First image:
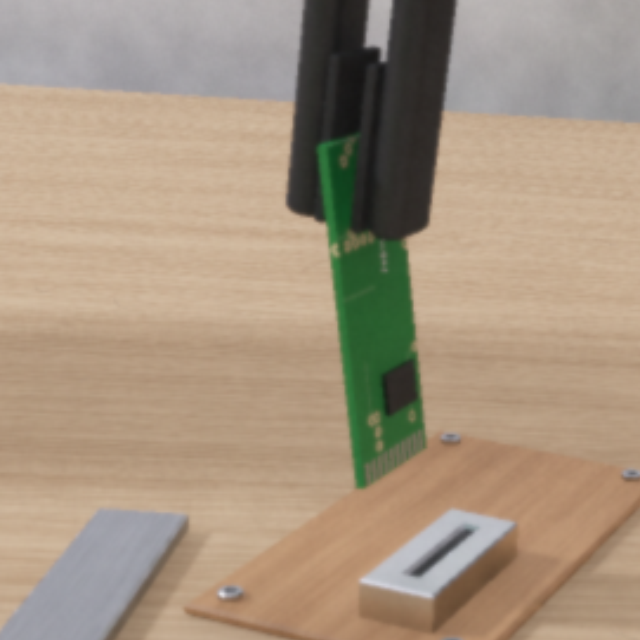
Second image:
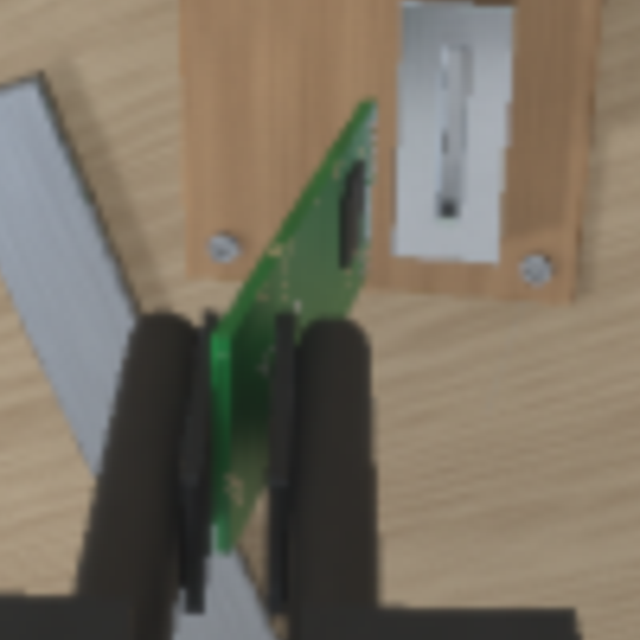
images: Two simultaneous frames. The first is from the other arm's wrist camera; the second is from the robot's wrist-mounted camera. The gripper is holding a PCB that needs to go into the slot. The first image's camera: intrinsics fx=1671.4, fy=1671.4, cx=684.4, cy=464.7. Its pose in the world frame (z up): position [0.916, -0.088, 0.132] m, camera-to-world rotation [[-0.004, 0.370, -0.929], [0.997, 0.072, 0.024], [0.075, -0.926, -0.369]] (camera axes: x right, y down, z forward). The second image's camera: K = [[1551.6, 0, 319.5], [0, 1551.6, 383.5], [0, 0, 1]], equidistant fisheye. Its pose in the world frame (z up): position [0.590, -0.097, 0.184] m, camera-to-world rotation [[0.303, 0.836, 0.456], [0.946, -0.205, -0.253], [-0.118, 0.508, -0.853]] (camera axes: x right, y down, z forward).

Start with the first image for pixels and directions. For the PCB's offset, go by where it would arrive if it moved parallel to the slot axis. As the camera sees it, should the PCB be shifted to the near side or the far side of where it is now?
the near side
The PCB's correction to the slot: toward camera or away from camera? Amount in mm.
Toward camera, 3.0 mm.
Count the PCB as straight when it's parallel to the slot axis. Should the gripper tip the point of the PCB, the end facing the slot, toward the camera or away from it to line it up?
Away from it
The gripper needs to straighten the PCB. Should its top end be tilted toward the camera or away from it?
toward
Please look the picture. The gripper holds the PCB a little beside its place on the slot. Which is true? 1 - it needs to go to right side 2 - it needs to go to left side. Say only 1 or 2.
1
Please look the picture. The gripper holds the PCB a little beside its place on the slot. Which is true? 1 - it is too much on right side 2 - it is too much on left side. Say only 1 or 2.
2
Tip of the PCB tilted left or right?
Right
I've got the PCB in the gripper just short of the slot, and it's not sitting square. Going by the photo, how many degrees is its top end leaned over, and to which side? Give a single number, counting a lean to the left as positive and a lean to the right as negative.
6°
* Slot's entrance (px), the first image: (442, 549)
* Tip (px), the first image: (392, 468)
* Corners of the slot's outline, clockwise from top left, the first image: (406, 572), (464, 525), (475, 527), (418, 575)
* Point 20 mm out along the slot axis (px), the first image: (444, 441)
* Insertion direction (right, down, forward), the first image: [-0.08, 0.93, 0.37]
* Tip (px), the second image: (366, 187)
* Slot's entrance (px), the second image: (451, 137)
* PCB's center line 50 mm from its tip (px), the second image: (242, 413)
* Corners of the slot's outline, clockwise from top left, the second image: (447, 50), (465, 51), (455, 221), (438, 220)
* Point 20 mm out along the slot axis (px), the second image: (443, 205)
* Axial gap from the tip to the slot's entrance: 13.7 mm
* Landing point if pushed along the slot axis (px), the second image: (376, 142)
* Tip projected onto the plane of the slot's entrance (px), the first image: (391, 541)
